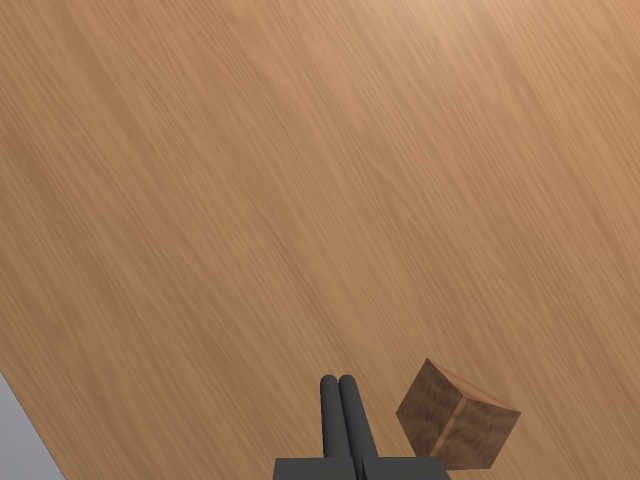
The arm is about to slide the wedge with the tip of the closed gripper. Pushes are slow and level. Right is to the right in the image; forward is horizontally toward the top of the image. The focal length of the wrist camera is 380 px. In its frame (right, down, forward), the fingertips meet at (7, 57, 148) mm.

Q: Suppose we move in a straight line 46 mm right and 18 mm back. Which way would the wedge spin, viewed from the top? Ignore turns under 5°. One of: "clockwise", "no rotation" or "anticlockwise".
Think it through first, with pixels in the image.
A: The push goes from (337, 385) to (454, 431).
In the image, it goes mostly right.
The center of mass is at (455, 418). Projected to the push's height, it's at (471, 438).
The push's line passes through the center of mass.
Pushing right, through the center of mass, slides it with almost no turn.
Answer: no rotation
